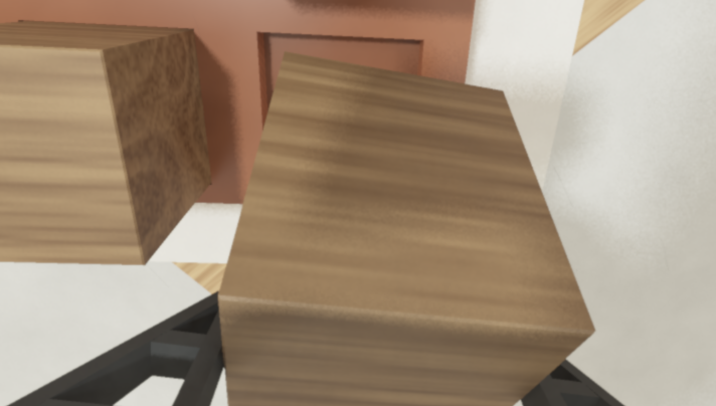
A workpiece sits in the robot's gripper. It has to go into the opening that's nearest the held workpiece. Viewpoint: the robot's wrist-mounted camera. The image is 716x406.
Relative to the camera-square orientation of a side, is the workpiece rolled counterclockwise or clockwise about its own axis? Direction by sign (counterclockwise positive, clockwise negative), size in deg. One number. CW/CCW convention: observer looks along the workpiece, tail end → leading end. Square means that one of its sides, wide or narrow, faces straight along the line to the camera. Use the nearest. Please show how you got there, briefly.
Across its leading end, its midline runs from [279, 141] to [466, 168]
Square to the camera, that would run from [280, 157] to [471, 153]
So it's rolled about 12° clockwise
=> -12
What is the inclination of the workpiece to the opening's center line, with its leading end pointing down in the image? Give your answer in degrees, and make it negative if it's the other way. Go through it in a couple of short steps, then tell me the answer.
Leading end at [375, 155]
50 mm back along its center line: [379, 336]
If it were straight, that would be at [384, 261]
The difference has a component of 86.8 px down in the image
At about 4.9 px/mm, that's 86.8 / 4.9 = 17.7 mm
Its tail end leans asin(17.7 / 50) = 21° that way, so its leading end points up in the image
=> -21
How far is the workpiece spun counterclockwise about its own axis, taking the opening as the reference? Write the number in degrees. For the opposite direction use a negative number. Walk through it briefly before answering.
Across its leading end, its midline runs from [279, 141] to [466, 168]
Matched to the opening, that would run from [279, 152] to [470, 158]
So it's rolled about 8° clockwise
=> -8
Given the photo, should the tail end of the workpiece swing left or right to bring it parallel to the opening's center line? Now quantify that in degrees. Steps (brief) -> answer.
Leading end at [375, 155]
50 mm back along its center line: [379, 336]
If it were straight, that would be at [384, 261]
The difference has a component of 4.1 px left
At about 6.03 px/mm, that's 4.1 / 6.03 = 0.7 mm
Its tail end leans asin(0.7 / 50) = 1° that way, so its leading end points right
=> 1 deg right
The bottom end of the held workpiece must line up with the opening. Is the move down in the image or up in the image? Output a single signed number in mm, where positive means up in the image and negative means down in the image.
1.4
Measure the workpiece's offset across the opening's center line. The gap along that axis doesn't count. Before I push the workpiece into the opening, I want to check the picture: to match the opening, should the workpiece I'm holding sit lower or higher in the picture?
higher
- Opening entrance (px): [340, 117]
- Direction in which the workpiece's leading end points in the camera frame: [-0.02, -0.71, 0.70]
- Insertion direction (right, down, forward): [-0.03, -0.42, 0.91]
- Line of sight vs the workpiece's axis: 40 deg
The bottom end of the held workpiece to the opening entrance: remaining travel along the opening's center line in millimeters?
Can't tell exactly from nearly end-on: probably 23 to 39 mm. A side view would help.
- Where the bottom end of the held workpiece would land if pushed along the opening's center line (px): [373, 122]
